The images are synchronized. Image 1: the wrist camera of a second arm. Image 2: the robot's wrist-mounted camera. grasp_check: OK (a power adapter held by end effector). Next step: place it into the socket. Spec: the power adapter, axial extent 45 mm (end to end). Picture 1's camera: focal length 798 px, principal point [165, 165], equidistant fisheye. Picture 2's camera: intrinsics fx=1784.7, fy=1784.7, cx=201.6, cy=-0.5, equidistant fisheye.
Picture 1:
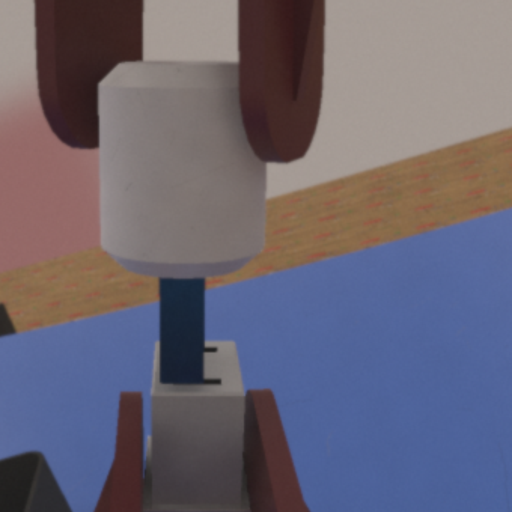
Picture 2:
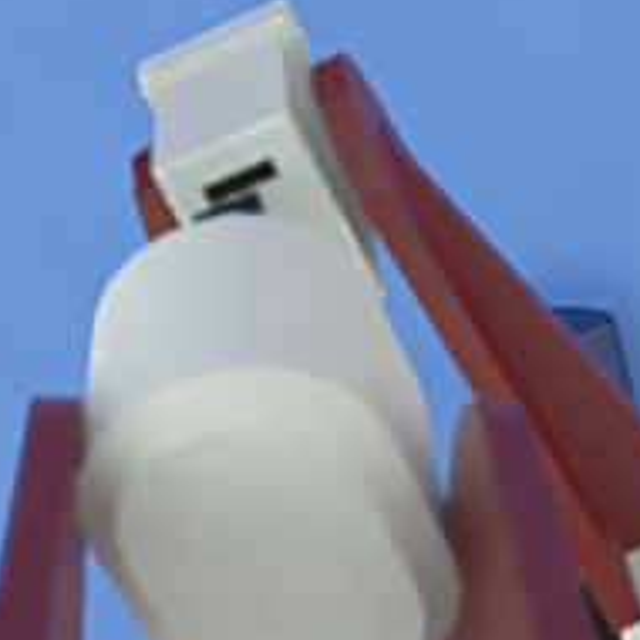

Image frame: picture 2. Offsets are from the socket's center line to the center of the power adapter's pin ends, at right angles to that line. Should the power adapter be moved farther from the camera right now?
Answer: No
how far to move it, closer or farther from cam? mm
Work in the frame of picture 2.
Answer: closer, 2 mm
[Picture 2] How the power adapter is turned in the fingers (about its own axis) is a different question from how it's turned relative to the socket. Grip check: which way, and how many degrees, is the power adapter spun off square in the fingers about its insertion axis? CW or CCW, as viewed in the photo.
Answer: CCW 26°
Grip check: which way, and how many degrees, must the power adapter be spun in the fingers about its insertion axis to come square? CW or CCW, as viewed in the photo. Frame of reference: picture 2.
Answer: CW 26°
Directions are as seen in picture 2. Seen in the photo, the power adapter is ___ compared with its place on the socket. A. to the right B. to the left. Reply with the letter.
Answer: B
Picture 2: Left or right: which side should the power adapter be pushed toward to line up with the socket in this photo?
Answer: right
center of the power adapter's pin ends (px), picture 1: [182, 366]
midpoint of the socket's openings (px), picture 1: [196, 364]
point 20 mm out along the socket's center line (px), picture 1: [197, 238]
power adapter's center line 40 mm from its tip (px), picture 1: [183, 98]
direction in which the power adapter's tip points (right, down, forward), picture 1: [0.00, 0.99, 0.15]
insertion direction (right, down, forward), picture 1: [0.00, 0.99, 0.15]
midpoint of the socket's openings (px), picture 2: [271, 238]
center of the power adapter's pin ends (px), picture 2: [257, 263]
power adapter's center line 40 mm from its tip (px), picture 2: [271, 534]
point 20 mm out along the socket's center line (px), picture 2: [279, 355]
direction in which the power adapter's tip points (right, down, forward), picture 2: [0.00, -0.35, 0.94]
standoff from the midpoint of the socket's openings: 0 mm
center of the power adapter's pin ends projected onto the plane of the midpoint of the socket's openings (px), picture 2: [257, 261]
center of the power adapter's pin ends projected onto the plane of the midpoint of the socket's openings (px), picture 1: [182, 368]
